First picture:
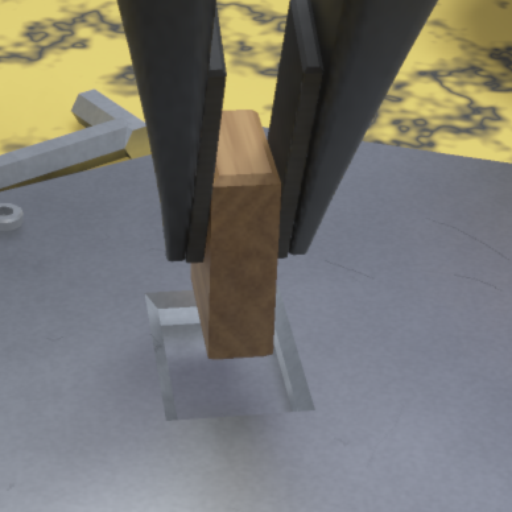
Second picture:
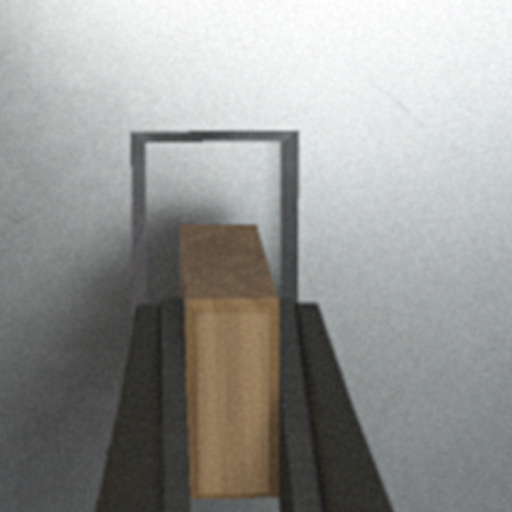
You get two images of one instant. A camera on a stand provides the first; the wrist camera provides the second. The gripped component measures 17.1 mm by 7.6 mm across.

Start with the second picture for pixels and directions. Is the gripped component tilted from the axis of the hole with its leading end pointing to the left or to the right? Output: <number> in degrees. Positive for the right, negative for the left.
0
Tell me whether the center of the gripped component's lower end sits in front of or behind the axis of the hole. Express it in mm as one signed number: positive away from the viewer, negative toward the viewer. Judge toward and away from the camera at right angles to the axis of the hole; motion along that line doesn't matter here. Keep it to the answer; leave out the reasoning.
3.0
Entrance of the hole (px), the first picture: (225, 348)
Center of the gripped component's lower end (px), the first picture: (230, 321)
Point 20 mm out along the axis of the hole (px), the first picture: (230, 209)
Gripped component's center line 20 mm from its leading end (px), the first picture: (235, 176)
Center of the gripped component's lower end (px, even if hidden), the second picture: (218, 305)
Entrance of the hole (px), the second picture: (215, 257)
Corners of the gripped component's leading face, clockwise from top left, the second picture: (189, 230), (247, 230), (247, 378), (189, 379)
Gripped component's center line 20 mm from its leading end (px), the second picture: (230, 382)
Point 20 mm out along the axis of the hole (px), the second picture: (225, 323)
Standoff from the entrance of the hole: 6.2 mm
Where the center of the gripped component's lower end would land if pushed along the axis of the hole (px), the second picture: (215, 285)
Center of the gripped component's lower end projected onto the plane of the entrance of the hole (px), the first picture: (229, 362)
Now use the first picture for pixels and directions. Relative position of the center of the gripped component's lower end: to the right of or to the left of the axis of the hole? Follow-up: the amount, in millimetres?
Right, 0.5 mm
